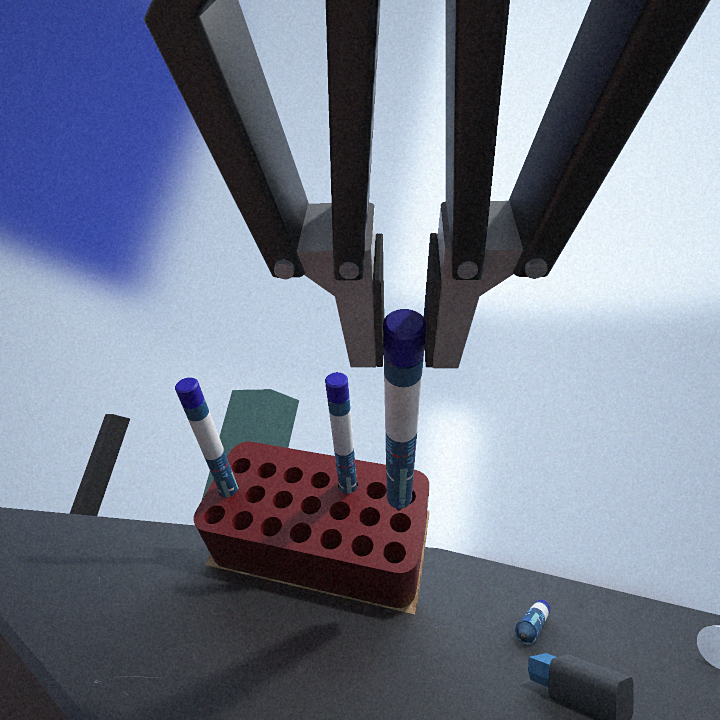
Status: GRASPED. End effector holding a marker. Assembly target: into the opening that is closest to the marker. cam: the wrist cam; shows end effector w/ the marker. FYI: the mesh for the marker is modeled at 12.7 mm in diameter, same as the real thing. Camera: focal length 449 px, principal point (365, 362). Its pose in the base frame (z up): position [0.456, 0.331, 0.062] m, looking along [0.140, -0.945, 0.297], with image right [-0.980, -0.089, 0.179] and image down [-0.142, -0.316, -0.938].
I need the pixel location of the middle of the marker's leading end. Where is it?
(398, 509)
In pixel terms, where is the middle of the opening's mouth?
(394, 552)
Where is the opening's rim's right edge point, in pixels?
(405, 552)
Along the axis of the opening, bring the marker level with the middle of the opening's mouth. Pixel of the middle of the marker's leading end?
(398, 554)
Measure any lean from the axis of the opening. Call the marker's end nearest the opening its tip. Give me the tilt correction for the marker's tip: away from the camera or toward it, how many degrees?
Toward the camera, 10°
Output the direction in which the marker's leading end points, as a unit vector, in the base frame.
[-0.03, -0.93, -0.36]
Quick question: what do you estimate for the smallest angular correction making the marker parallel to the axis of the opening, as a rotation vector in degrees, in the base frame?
[10, 0, -2]
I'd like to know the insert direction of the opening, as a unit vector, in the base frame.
[-0.06, -0.85, -0.52]
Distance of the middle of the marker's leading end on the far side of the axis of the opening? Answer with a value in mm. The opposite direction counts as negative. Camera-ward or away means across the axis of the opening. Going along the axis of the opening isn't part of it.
-1.1
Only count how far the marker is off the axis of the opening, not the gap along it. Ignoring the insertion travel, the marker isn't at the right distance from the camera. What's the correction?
Move it farther from the camera.
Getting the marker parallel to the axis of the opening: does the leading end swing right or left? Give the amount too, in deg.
0 degrees
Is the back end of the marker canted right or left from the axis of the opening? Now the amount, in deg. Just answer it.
0 degrees
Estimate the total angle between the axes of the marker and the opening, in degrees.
10 degrees
